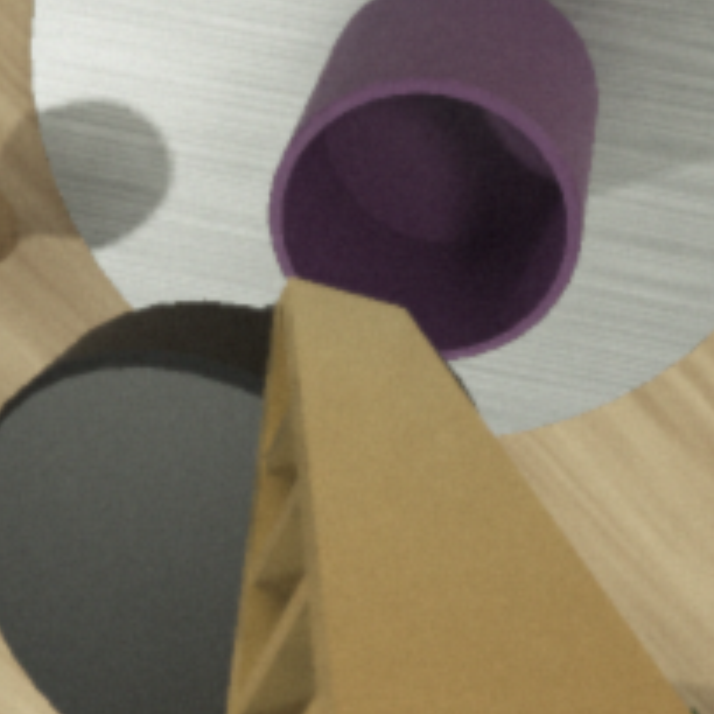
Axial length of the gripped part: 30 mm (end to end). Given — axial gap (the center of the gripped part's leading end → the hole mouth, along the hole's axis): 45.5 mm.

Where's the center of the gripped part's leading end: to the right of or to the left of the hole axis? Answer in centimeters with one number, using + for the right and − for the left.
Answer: -0.20
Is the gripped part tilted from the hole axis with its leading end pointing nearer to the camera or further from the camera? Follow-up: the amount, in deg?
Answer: 1.3° further
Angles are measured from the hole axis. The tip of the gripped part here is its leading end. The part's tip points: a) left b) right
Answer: b
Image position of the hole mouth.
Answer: (421,230)
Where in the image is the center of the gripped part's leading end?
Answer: (338,442)
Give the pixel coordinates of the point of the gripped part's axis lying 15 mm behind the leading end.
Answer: (274,522)
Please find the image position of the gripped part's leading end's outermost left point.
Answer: (201,381)
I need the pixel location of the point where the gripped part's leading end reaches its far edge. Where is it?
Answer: (304,556)
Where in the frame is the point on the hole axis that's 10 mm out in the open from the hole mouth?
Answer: (409,271)
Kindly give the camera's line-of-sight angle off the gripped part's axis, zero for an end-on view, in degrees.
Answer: 37.8
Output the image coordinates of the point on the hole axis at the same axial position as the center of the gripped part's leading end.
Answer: (356,452)
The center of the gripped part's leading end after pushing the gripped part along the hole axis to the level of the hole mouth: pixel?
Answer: (406,221)
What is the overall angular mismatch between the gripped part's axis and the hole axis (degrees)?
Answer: 13.1
